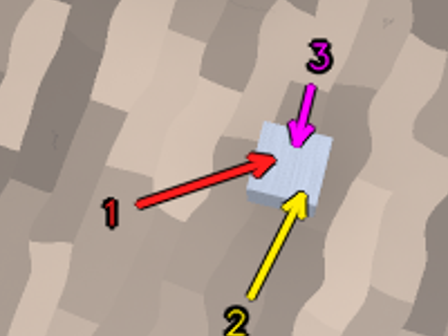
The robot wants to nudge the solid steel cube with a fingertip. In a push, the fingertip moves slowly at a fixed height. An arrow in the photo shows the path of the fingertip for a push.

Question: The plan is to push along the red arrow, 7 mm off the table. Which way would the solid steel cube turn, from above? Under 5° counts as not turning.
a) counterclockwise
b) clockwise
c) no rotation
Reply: b
